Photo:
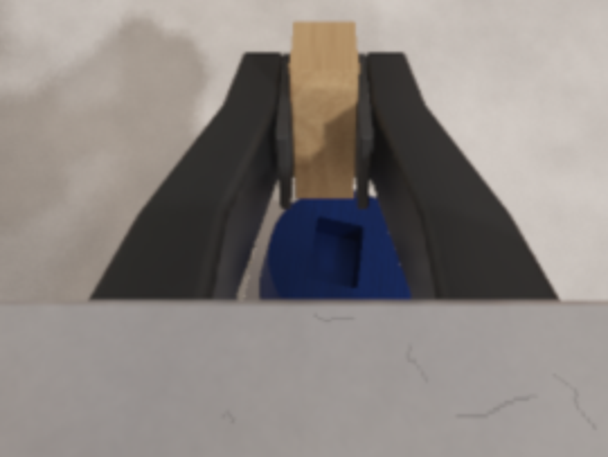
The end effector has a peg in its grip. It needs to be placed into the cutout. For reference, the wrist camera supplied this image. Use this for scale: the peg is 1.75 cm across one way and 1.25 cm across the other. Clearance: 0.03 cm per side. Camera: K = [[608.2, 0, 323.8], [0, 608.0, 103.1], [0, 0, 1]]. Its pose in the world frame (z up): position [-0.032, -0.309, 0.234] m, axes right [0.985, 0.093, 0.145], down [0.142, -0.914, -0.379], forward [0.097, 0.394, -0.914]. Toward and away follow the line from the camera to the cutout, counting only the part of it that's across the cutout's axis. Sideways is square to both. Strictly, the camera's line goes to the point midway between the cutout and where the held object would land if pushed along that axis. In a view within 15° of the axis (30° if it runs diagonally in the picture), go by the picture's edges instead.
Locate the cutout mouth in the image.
[336, 251]

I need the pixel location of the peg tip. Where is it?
[324, 170]

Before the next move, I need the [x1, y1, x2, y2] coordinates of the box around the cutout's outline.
[307, 215, 364, 289]

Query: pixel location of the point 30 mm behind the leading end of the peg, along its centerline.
[324, 57]

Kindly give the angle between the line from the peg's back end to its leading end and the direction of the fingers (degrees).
90.0°

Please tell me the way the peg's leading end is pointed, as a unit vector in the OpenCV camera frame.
[0.00, 0.80, 0.60]

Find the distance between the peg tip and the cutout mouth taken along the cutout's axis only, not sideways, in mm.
31.6 mm

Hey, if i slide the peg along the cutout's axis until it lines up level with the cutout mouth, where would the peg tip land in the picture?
[300, 235]

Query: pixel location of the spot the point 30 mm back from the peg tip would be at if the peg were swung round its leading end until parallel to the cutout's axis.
[355, 82]

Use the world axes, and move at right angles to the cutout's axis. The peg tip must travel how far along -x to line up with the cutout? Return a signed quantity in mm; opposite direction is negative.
-9.8

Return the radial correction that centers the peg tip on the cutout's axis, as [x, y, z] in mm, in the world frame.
[9.8, -3.1, 0.6]

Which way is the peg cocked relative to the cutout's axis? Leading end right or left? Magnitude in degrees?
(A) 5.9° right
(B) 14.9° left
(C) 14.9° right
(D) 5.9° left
C

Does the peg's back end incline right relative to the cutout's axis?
No

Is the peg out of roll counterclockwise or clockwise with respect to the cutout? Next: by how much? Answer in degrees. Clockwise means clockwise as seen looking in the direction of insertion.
Counterclockwise, 6.8°

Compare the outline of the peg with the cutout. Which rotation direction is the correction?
Clockwise

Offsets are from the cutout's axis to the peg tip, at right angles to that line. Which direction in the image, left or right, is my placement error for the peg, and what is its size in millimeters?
Left, 10.3 mm

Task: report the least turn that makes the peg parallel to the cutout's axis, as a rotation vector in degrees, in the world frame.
[13, 11, -4]

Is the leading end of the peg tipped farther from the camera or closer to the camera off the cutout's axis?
Closer

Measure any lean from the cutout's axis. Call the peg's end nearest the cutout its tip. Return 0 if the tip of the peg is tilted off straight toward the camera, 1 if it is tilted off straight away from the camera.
0

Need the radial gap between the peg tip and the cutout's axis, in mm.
10.3 mm
